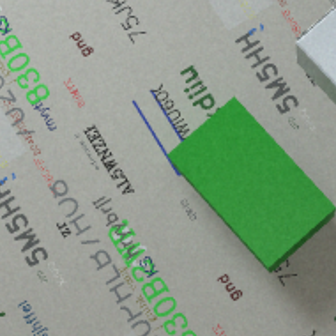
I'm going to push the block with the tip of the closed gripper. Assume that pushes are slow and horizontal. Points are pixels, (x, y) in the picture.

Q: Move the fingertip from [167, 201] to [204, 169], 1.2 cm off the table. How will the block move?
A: It slides, and turns clockwise by about 15° (seen from above).
